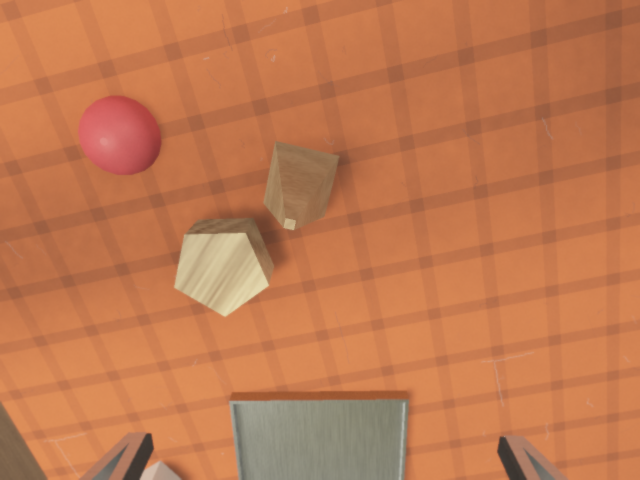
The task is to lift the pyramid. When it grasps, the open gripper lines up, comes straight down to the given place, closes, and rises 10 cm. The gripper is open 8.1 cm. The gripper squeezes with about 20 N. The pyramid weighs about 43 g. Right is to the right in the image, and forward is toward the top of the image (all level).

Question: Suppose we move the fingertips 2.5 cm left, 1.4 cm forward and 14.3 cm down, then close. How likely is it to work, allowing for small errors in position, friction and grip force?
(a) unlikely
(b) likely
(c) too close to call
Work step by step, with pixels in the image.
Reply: Open fingertips: [202, 210] and [354, 210]
Their height above the table: 7.4 cm
Way in: clear.
The fingers overlap it by 2.3 cm from their tips.
Width at the pads: 1.5 cm
Once gripped, the pads press on it about 15° from head-on.
Weight: about 43 g
Center of mass: [298, 189], 0.0 cm horizontally from the middle of where it's gripped
The pads can hold that.
Answer: b

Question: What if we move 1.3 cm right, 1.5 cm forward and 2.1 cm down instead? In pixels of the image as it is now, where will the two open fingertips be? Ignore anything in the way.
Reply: [224, 337] and [526, 339]

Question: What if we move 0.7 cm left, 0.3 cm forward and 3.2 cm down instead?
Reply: [167, 349] and [435, 351]

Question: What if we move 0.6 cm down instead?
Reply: [161, 422] and [489, 425]
